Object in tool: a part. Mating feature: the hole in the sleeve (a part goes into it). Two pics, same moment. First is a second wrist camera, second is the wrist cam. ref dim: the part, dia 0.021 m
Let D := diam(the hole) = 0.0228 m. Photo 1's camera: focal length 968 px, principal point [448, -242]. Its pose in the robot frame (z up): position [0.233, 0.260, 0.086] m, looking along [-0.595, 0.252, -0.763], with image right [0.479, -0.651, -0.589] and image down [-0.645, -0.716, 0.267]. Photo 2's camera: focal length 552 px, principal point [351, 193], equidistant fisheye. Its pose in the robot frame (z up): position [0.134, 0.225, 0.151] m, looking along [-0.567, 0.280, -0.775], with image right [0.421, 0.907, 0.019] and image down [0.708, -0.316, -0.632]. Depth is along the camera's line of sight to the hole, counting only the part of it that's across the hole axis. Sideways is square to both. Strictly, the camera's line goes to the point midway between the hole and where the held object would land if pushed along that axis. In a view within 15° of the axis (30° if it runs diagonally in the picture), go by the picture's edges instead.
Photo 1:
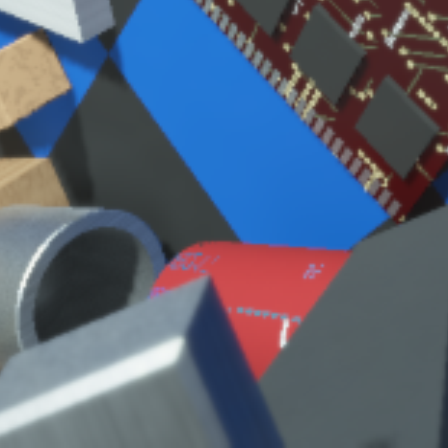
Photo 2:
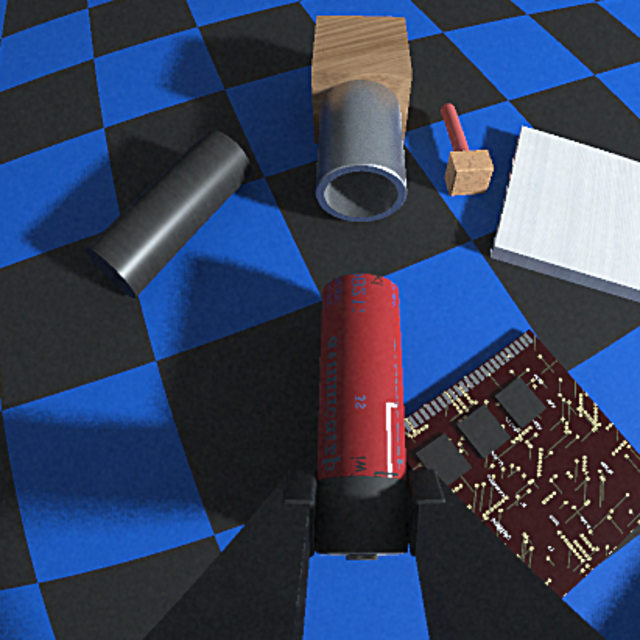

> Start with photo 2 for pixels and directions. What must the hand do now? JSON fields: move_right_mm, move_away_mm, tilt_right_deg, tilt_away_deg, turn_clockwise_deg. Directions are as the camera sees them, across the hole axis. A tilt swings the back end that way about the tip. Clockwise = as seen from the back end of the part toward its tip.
{"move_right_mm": 0.4, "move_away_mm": -0.3, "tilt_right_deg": 0, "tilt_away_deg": 0, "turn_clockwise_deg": 0}
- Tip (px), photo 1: [203, 315]
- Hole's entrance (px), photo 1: [97, 296]
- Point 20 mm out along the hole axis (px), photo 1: [154, 306]
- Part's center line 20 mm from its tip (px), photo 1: [279, 327]
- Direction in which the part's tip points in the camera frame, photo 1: [-0.71, 0.28, 0.65]
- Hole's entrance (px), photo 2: [361, 195]
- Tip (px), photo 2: [360, 292]
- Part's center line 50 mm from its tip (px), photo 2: [361, 473]
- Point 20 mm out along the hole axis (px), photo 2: [361, 249]
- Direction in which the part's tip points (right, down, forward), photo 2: [0.00, -0.78, 0.63]
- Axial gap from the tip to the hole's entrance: 34 mm
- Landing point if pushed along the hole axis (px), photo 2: [360, 196]
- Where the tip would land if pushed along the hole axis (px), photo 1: [99, 297]
